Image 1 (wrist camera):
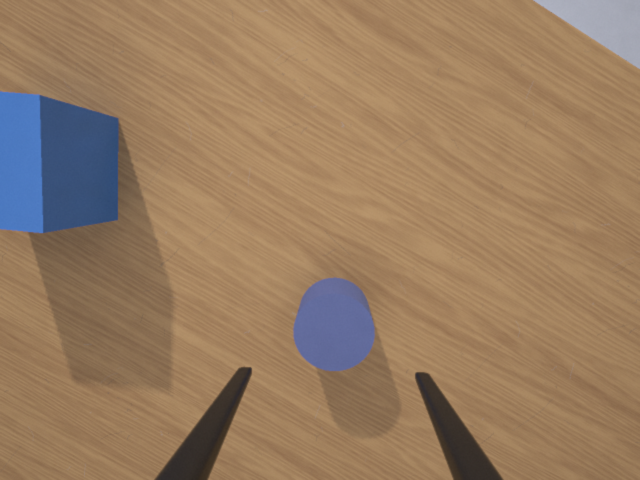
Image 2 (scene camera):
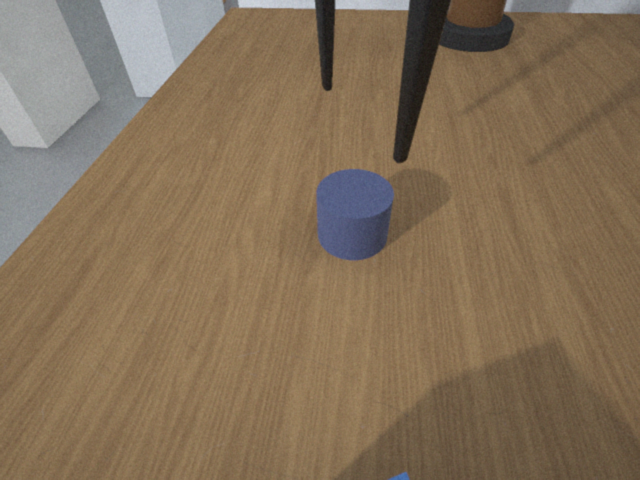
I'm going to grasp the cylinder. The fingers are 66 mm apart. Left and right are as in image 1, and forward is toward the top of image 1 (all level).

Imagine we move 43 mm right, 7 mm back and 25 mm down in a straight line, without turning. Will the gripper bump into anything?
No.
